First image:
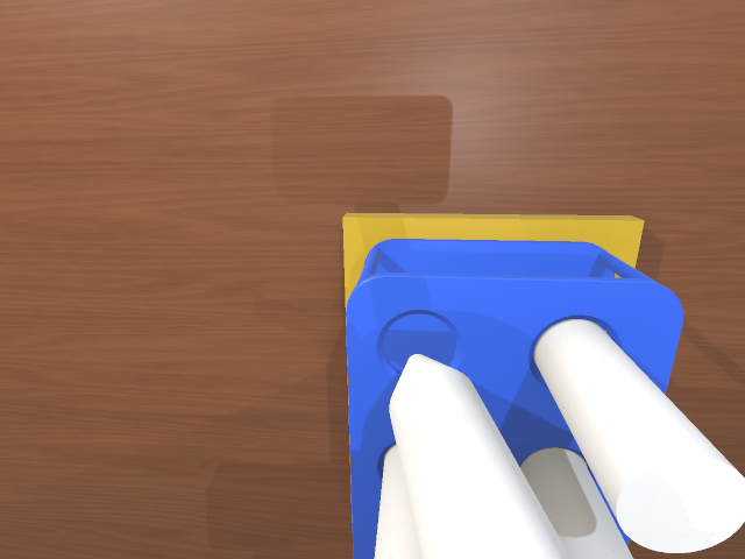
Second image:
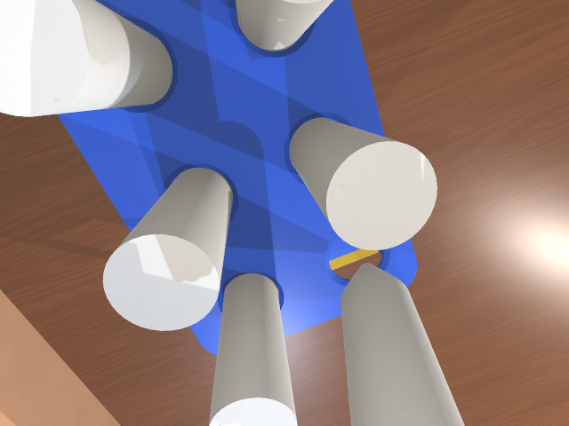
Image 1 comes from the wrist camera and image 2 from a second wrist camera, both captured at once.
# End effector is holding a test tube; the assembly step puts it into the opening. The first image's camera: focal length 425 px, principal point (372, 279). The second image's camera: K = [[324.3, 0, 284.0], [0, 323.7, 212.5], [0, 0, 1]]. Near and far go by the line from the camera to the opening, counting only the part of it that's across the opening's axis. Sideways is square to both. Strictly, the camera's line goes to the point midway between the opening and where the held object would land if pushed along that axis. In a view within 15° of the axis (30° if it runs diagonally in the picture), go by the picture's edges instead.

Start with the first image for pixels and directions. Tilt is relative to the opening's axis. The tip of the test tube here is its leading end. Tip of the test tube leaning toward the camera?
Yes
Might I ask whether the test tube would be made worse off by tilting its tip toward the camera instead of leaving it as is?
Yes
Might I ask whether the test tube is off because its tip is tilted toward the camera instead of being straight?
Yes
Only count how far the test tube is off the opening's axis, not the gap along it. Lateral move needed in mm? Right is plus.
0.8 mm
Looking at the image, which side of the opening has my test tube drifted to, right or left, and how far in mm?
Left, 0.8 mm
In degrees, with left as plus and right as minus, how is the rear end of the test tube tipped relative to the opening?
-11.9°
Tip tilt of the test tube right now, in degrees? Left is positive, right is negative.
+11.9°
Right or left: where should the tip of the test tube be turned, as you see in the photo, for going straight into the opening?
right
